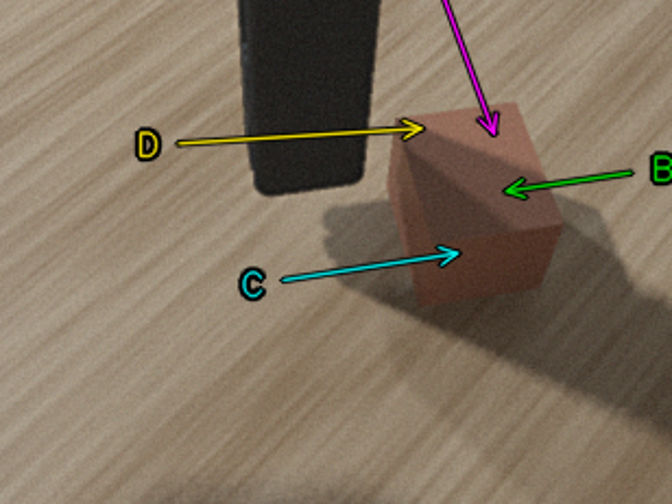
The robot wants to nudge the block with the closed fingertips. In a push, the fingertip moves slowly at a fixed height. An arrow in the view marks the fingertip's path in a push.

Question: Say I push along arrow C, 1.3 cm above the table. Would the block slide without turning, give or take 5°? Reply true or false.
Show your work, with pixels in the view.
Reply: The push goes from (283, 280) to (457, 253).
In the view, it goes mostly right.
The center of mass is at (468, 203). Projected to the push's height, it's at (470, 195).
The push's line passes below the center of mass.
Pushing right, below the center of mass, turns it counterclockwise.
Answer: false
